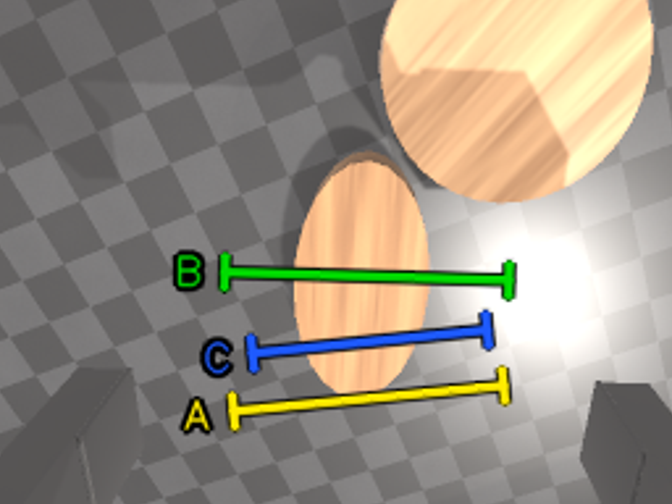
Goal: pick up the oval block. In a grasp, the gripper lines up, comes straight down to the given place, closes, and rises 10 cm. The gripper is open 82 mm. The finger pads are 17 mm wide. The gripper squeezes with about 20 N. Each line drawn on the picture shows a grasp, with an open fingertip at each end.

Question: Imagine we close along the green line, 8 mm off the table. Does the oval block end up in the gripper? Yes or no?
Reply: Yes
